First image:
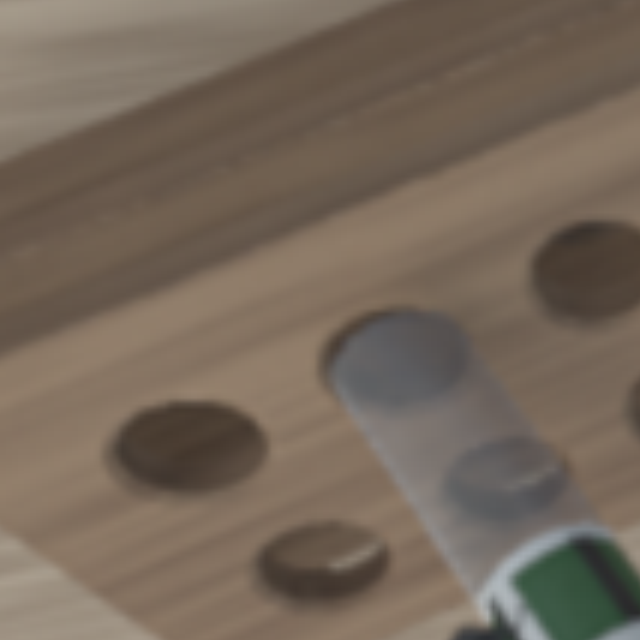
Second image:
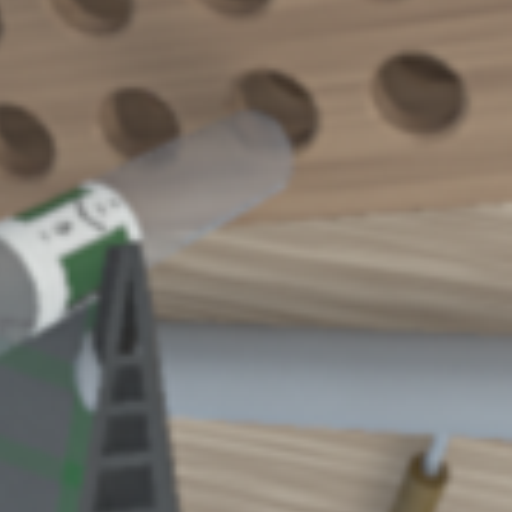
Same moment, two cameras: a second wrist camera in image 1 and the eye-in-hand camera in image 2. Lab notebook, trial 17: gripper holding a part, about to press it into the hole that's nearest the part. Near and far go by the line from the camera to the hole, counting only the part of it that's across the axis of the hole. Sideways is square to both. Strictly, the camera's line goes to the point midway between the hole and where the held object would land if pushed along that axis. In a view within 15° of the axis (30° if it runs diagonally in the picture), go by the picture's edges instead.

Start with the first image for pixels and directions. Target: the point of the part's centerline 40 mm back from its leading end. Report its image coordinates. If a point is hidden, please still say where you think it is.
x=558, y=586
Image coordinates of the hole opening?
x=399, y=364
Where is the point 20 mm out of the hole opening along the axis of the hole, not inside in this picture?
x=410, y=476
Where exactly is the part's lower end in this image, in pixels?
x=396, y=354
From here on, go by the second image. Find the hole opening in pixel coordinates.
x=270, y=114
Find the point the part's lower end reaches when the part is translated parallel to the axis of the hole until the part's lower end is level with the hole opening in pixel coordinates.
x=267, y=138
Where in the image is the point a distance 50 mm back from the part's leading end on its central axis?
x=41, y=264
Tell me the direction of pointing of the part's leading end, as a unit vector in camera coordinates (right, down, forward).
[0.51, -0.27, 0.82]
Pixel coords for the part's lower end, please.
x=259, y=150
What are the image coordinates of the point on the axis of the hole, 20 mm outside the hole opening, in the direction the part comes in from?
x=232, y=175
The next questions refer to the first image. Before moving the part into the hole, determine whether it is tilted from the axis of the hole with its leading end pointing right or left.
Left
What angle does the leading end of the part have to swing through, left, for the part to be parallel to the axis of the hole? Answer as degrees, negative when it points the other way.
-20.0
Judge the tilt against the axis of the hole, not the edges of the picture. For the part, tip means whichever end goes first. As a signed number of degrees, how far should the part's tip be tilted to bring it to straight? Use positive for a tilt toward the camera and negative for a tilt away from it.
-4.7°
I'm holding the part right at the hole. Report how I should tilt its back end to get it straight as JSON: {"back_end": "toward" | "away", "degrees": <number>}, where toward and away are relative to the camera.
{"back_end": "toward", "degrees": 4.7}
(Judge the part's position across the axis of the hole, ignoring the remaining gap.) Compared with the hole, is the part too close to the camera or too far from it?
Too close
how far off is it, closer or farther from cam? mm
closer, 5.1 mm
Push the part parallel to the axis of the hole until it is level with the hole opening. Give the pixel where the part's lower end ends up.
x=394, y=332
